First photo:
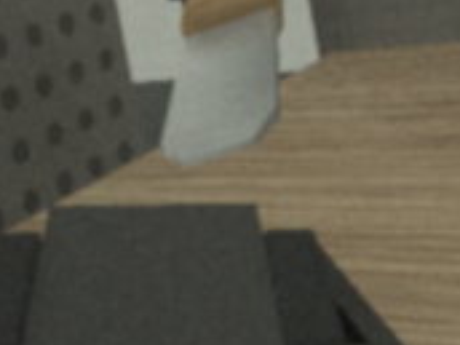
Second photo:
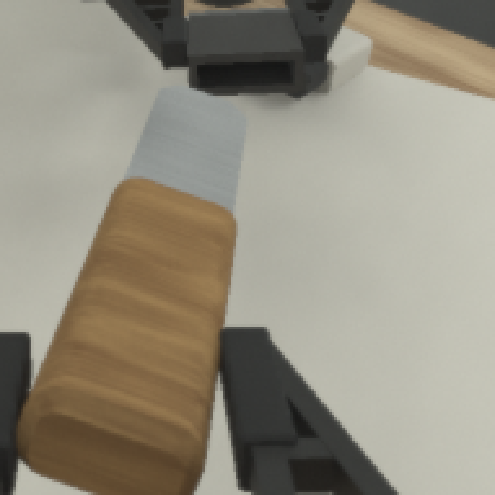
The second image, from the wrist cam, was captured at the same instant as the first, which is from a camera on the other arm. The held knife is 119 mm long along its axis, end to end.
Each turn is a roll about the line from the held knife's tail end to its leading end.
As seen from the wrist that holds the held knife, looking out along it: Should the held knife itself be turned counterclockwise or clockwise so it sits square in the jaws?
counterclockwise
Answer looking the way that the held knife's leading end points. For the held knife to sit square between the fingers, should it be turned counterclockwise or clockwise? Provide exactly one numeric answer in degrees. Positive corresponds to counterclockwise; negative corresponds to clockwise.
18
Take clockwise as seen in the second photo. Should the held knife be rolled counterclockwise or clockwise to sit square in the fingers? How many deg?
18° counterclockwise
